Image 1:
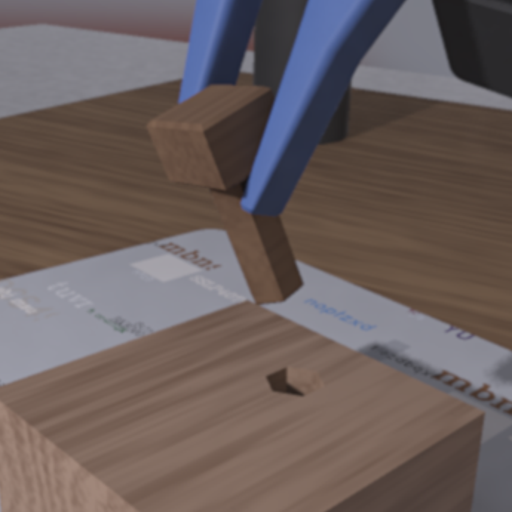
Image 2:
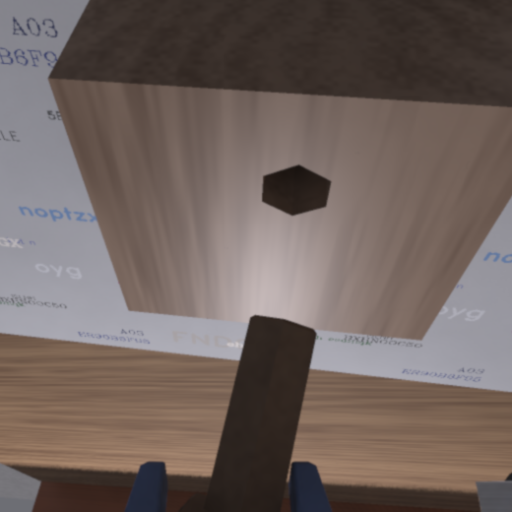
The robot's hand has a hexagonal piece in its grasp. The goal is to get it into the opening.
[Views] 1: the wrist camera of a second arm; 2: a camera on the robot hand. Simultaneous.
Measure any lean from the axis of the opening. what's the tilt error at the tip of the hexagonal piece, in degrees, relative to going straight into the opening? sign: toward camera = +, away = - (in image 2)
+19°
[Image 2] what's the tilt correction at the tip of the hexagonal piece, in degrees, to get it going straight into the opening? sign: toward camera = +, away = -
-19°
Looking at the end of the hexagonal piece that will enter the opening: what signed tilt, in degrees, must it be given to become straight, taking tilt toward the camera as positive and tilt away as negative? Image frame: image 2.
-19°
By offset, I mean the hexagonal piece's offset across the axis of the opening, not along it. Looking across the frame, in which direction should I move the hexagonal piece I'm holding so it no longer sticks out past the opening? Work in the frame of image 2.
To the right.
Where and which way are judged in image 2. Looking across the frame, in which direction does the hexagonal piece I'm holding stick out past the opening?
To the left.
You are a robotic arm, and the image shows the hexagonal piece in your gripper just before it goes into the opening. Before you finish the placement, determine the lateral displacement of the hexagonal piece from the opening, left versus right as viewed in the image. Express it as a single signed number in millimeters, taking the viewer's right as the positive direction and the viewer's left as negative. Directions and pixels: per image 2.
-0.6 mm
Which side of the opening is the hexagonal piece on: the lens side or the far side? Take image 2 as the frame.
the far side
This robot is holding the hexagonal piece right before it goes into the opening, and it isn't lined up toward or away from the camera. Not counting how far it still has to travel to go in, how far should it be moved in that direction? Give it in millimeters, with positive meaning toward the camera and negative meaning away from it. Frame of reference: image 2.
+6.8 mm
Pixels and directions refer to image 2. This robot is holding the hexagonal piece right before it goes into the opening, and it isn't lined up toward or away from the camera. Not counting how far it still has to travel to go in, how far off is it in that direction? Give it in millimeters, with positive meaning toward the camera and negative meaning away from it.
-6.8 mm
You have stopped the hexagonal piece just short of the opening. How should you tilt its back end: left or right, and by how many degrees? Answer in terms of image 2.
Right, 9°
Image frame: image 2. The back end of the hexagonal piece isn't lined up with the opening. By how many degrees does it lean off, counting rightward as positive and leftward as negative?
-9°
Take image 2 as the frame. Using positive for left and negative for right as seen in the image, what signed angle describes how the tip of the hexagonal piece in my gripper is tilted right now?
-9°
